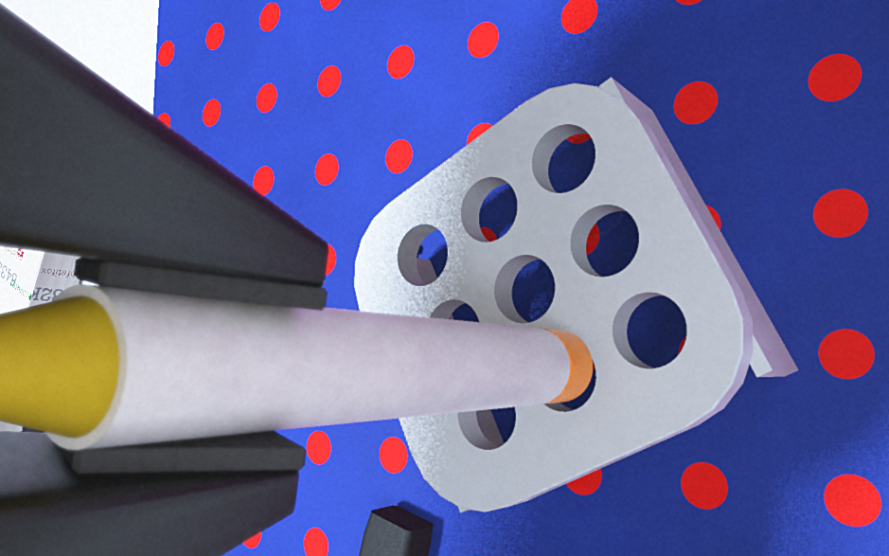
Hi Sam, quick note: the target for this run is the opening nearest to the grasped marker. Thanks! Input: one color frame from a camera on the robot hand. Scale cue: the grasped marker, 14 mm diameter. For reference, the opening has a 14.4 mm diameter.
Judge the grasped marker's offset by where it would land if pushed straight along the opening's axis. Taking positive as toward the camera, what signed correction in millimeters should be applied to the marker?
-1 mm

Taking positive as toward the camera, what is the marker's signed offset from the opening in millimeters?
+1 mm

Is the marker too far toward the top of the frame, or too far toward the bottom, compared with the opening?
Too far toward the top

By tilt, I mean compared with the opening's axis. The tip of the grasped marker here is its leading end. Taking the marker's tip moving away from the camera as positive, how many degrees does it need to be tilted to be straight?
-2°

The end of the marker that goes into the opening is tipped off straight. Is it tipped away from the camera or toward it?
away

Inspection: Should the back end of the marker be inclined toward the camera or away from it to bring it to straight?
The back end should be inclined 2° away from the camera.
